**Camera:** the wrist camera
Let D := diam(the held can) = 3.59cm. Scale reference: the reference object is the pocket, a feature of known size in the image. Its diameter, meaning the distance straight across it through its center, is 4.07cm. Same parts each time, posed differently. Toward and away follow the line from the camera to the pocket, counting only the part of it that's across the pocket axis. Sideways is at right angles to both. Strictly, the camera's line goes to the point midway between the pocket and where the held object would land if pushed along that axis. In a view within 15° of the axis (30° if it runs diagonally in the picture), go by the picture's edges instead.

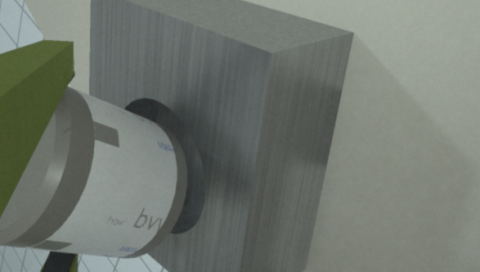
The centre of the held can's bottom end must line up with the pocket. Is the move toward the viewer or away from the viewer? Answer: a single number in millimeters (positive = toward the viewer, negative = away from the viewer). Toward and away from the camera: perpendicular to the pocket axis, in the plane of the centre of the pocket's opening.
-5
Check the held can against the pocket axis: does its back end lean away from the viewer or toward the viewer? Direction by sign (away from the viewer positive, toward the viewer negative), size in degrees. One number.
-20
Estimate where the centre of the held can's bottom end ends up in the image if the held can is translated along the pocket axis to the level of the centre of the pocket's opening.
[169, 175]
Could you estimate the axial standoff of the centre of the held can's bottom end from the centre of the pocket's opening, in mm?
11

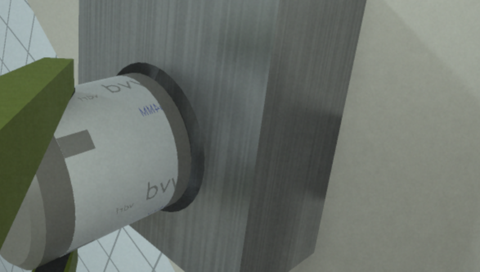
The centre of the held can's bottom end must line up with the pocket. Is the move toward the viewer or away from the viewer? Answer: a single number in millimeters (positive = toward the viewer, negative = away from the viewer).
0
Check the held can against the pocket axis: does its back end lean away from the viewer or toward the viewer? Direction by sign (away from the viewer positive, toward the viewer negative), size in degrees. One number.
0
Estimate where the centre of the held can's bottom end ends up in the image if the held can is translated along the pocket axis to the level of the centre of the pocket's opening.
[150, 137]
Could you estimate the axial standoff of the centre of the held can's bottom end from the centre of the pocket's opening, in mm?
0

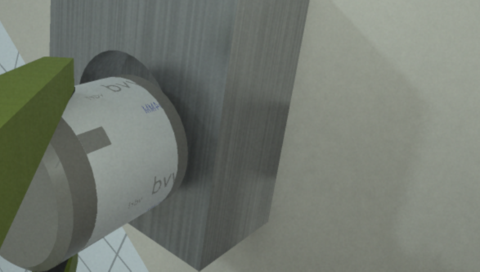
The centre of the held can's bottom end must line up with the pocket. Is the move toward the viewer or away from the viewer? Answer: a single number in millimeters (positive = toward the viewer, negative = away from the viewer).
-9
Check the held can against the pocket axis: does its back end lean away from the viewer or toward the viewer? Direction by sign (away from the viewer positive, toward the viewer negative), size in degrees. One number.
-6
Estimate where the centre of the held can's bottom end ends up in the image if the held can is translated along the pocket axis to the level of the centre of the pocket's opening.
[148, 134]
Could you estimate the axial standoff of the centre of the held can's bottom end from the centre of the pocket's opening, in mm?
4

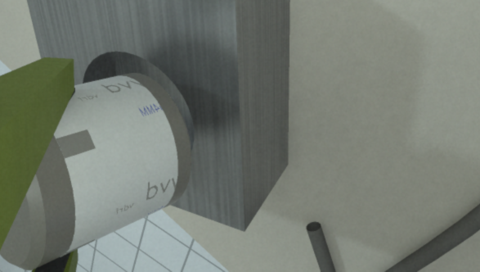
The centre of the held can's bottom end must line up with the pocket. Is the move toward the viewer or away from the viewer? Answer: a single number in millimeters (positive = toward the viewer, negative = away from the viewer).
-12
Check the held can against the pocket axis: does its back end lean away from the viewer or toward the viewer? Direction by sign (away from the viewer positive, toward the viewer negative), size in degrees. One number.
3
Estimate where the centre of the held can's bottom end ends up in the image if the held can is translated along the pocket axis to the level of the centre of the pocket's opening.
[174, 115]
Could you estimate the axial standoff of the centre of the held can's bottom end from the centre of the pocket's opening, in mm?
12

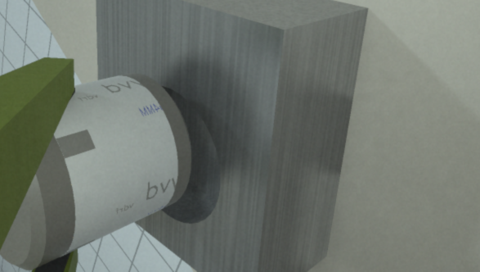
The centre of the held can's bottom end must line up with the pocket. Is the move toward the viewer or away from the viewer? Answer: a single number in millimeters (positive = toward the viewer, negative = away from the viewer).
-7
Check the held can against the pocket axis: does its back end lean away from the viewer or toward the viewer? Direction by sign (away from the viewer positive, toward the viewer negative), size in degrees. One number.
-2
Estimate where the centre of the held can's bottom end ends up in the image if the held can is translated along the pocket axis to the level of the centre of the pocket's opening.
[174, 129]
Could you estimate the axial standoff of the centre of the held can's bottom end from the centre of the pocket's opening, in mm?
8

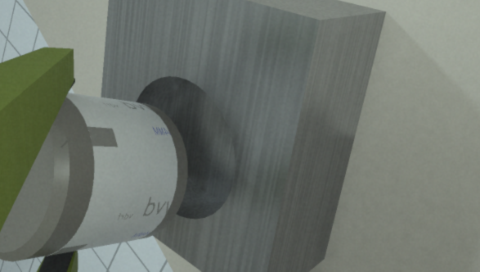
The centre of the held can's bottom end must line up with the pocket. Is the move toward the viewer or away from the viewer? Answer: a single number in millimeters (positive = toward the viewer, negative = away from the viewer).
6
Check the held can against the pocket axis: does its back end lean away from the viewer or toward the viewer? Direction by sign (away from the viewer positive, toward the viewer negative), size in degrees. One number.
-12
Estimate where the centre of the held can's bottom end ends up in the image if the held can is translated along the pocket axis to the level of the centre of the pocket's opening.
[167, 159]
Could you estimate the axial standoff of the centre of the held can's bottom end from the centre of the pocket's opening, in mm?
11

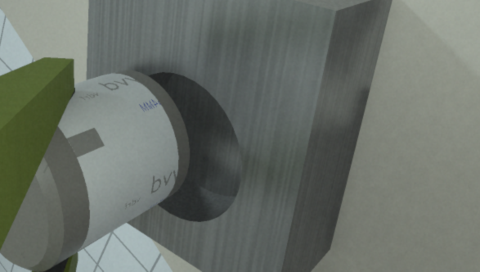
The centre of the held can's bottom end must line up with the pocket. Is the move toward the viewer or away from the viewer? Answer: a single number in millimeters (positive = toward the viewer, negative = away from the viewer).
8
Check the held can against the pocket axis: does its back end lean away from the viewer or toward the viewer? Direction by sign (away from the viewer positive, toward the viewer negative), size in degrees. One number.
1
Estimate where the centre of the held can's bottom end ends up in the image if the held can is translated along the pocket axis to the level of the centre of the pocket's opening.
[146, 131]
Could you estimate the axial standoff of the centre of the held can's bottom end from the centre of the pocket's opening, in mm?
2

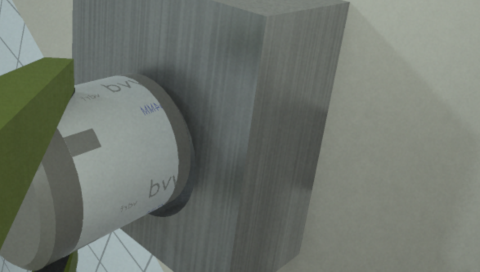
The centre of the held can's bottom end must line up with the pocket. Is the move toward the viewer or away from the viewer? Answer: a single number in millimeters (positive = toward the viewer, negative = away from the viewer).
-5
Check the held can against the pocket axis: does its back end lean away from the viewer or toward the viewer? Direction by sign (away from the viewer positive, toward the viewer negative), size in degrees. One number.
-2
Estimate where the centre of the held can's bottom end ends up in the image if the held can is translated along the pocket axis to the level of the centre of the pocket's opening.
[151, 135]
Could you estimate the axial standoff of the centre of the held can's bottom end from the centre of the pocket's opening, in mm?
2
